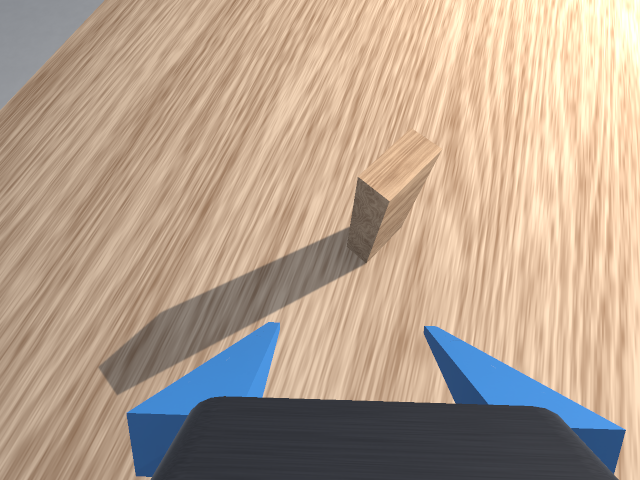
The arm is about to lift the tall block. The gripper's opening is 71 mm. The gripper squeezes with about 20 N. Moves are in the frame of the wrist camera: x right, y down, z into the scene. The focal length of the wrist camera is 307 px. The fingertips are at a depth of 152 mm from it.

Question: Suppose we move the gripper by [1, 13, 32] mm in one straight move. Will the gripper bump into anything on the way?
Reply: No

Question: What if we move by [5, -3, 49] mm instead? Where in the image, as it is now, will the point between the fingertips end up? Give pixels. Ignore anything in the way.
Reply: [351, 302]

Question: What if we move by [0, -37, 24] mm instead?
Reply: [347, 251]
